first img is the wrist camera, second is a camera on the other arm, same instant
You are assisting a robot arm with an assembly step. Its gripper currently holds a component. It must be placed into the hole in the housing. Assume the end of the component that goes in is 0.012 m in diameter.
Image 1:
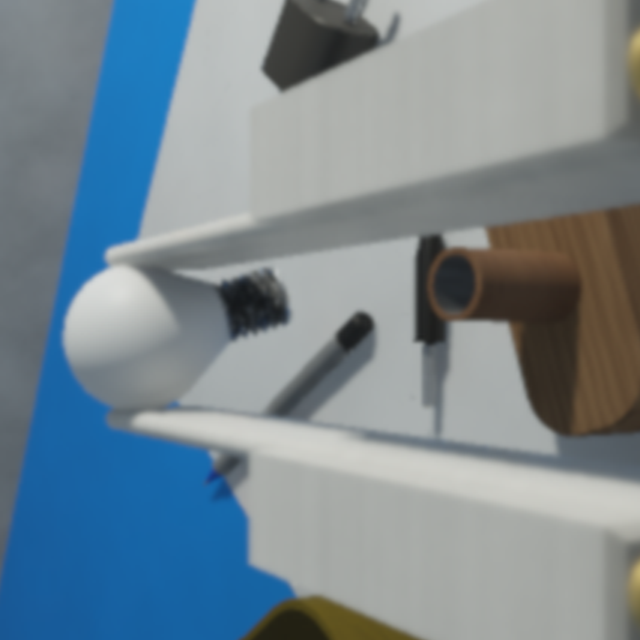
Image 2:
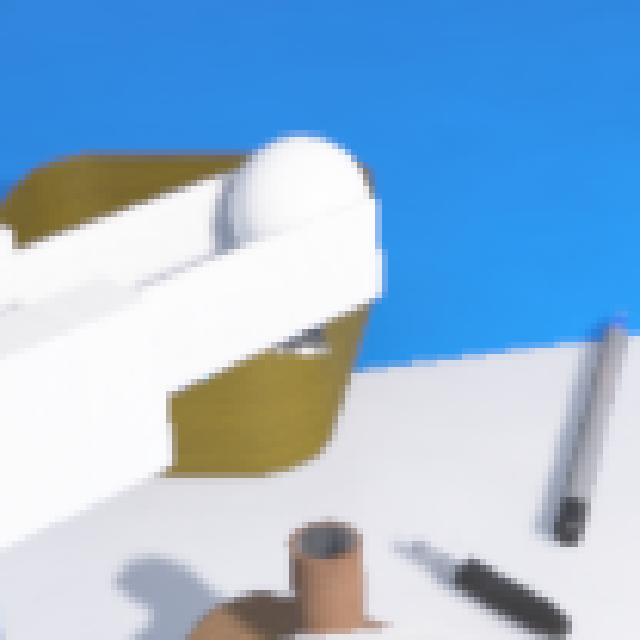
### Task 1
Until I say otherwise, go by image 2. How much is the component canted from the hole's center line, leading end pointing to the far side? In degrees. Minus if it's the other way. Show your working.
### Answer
If it were straight, the component would be seen about 63° from end-on
It's seen about 88° from end-on
Its rear end leans 88 - 63 = 25° to the far side, so its leading end points to the near side
Answer: -25

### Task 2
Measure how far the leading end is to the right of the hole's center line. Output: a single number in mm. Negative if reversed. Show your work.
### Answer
Leading end at (300, 350), hole at (325, 541)
Gap along the axis ≈ 42.3 mm
Pushed straight in, it lands at (312, 536)
Its miss has a component of 12.3 px left
Scale that way ≈ 4.91 px/mm
Offset = 12.3 / 4.91 = 2.5 mm
Answer: -2.5

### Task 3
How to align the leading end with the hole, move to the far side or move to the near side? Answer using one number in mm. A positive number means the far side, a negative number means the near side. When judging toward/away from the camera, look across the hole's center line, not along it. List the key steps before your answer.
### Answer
Image 2: leading end at (300, 350), hole at (325, 541)
Image 1: leading end at (280, 294), hole at (453, 284)
Let g be the gap along the axis, d the offset away from image 2's camera, and s the offset to the right in image 2
s ≈ -2.5 mm
In image 2 it looks 36.3 mm out along the axis: 0.83 g + 0.56 d = 36.3
In image 1 it looks 3.1 mm across the axis (down is positive): 0.81 d - 0.58 s = 3.1
Solving: g = 42.4 mm, d = 2.0 mm
Answer: -2.0
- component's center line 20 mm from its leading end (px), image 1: (177, 326)
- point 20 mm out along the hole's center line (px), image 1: (375, 281)
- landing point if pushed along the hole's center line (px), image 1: (455, 299)
